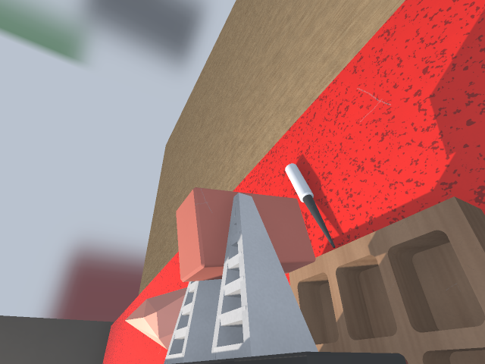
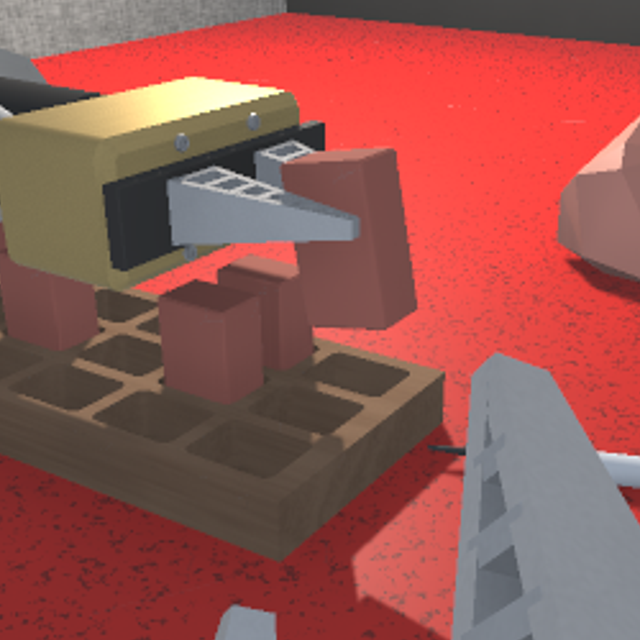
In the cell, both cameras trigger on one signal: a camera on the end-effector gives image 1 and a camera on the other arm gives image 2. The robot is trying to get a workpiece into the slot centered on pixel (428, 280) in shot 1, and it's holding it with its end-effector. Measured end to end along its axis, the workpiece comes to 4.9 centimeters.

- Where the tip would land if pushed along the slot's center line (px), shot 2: (362,425)
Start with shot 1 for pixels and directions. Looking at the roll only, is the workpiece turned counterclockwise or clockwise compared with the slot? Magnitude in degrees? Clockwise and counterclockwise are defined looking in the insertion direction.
0°
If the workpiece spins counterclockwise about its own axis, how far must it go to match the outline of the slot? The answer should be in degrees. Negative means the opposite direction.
0
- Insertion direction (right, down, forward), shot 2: [-0.03, 0.88, 0.47]
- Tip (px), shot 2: (363,318)
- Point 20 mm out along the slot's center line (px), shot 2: (246,389)
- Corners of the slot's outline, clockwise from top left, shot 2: (180,450), (232,417), (316,444), (268,480)
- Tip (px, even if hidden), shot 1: (292,236)
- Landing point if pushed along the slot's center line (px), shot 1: (350,250)
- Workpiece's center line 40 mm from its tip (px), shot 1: (210,234)
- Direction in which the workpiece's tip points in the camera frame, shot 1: [0.85, 0.11, 0.52]
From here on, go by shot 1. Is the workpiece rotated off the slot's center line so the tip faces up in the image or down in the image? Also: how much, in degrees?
Up, 10°
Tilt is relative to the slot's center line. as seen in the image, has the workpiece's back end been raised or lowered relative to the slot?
it's been lowered.
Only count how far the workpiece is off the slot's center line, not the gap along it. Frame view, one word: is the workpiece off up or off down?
up
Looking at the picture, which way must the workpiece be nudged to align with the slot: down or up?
Down
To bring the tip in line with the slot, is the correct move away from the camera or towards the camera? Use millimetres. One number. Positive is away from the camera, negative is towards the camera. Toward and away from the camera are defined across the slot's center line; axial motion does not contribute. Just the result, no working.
-37.5
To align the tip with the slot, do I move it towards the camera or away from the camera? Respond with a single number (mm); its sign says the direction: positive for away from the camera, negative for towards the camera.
-37.5
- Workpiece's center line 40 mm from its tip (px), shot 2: (342,187)
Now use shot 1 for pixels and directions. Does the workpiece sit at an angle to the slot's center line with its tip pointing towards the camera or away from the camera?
Away
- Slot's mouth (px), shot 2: (249,447)
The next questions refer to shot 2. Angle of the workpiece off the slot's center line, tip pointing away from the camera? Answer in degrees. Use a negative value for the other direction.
-7
